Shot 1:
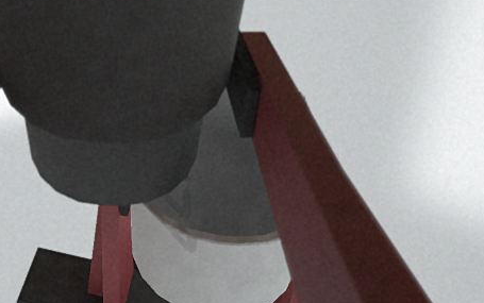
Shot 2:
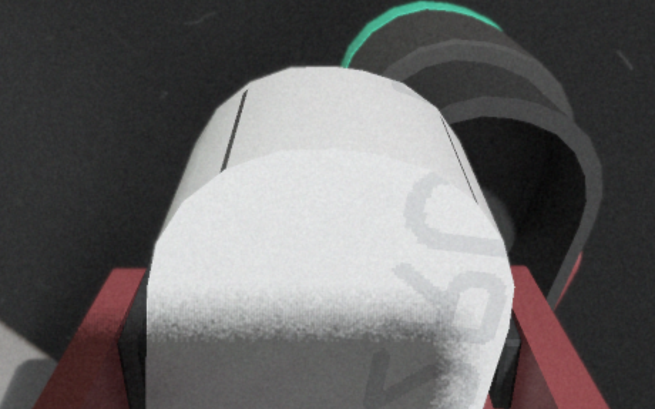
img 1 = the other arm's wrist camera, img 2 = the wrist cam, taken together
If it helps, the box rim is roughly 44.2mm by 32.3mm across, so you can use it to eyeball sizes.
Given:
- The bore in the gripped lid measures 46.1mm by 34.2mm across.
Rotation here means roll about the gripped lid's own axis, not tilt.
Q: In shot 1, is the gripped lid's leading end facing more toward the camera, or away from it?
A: Toward

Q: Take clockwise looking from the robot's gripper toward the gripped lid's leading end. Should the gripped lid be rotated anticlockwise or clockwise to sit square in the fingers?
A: Anticlockwise

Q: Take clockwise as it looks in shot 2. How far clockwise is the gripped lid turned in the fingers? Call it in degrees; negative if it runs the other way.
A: 8

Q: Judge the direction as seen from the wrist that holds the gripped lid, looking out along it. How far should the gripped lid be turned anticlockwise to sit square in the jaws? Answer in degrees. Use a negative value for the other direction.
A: 8
